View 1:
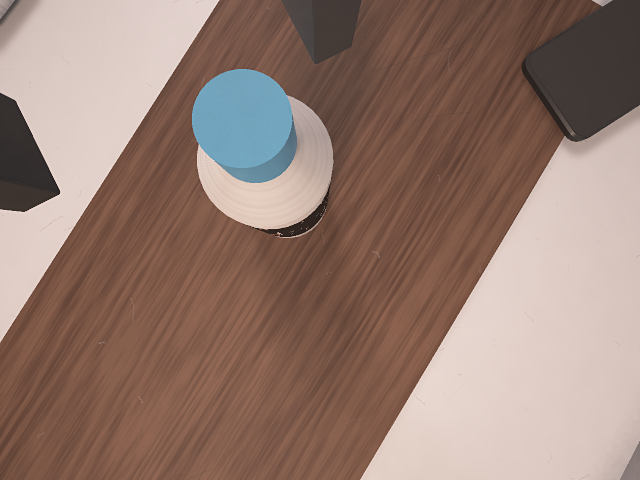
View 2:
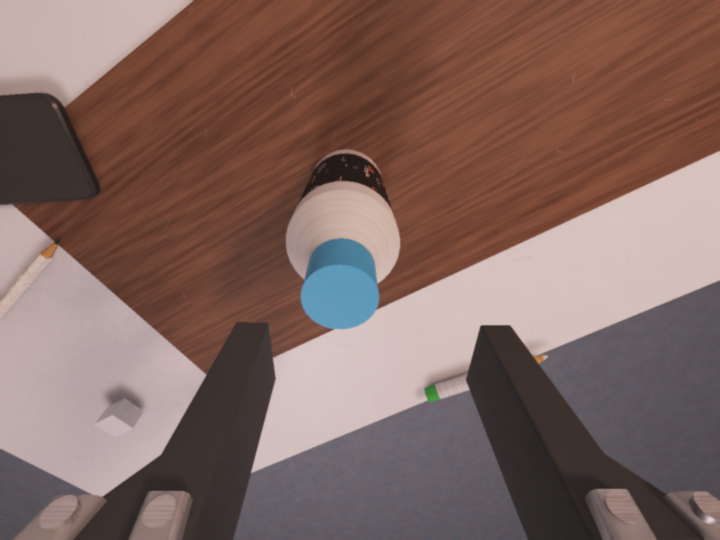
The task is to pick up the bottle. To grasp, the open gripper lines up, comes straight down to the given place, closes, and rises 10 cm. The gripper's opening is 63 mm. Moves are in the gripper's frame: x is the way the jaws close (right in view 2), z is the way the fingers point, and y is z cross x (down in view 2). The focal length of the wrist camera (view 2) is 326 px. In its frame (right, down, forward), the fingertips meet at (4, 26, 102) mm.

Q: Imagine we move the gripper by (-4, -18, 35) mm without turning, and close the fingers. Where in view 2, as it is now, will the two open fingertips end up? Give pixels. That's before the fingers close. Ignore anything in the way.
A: (276, 250) and (441, 253)

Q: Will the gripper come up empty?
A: No
